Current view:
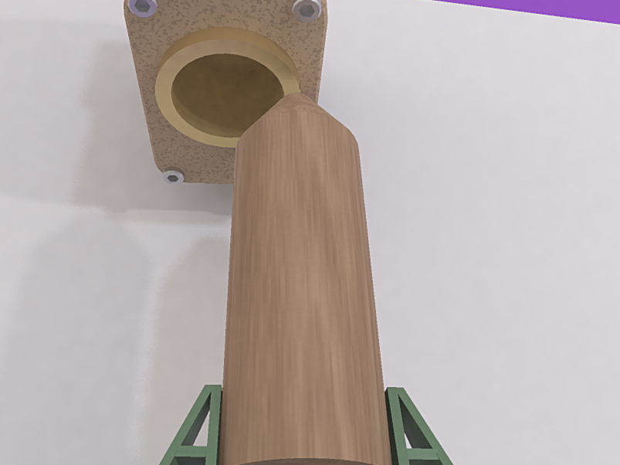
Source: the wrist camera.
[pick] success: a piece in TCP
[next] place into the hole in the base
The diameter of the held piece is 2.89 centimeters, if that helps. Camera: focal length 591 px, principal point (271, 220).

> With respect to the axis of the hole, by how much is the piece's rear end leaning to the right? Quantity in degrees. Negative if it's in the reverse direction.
0

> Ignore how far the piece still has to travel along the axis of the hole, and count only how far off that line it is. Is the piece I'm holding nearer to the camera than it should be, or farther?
It's nearer than it should be.

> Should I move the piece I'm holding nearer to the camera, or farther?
I should move it farther.
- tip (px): (295, 103)
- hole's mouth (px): (228, 98)
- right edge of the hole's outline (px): (284, 100)
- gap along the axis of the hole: 6.7 mm
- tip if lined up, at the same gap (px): (226, 117)
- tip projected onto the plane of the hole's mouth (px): (295, 85)
